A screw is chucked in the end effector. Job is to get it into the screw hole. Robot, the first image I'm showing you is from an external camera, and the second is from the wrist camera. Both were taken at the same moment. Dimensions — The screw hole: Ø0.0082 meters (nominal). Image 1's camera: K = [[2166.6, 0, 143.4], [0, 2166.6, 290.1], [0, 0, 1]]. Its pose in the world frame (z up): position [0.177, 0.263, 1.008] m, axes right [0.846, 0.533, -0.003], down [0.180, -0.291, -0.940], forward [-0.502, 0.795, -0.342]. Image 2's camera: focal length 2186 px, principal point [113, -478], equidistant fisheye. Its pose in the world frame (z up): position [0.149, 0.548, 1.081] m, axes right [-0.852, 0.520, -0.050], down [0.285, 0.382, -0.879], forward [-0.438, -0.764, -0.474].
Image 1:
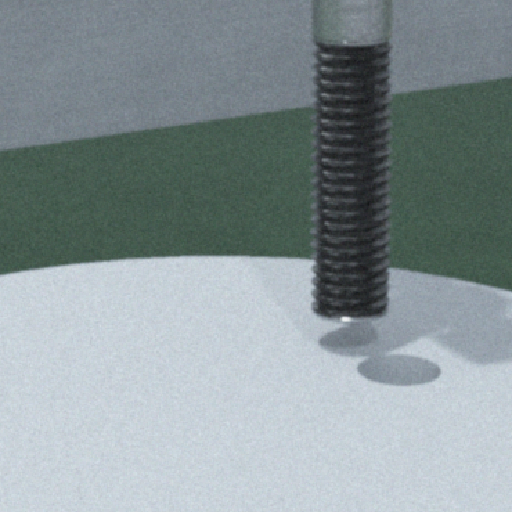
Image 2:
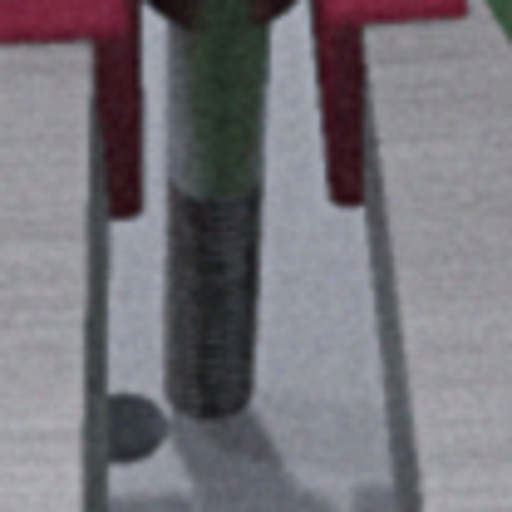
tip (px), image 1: [350, 312]
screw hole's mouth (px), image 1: [399, 369]
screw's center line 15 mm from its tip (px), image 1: [351, 166]
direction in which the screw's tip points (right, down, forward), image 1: [0.02, 0.95, 0.31]
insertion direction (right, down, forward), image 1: [0.00, 0.94, 0.34]
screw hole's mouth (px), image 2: [120, 428]
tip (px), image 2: [208, 390]
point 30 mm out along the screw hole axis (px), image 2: [101, 192]
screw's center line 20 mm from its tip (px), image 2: [213, 234]
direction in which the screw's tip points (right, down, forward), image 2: [0.01, 0.88, 0.47]
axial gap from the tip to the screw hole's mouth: 3.6 mm
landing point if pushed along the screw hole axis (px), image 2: [209, 416]
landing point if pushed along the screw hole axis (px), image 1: [349, 345]
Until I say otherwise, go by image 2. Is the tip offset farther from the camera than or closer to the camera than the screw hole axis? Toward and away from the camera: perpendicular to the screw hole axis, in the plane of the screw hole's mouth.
farther
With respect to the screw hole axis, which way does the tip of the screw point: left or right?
left
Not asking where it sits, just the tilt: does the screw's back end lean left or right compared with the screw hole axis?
right
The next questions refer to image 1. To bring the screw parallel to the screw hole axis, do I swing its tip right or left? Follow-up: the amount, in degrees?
1° left
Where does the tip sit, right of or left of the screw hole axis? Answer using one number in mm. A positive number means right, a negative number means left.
-5.0
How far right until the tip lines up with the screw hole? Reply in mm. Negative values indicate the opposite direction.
5.0
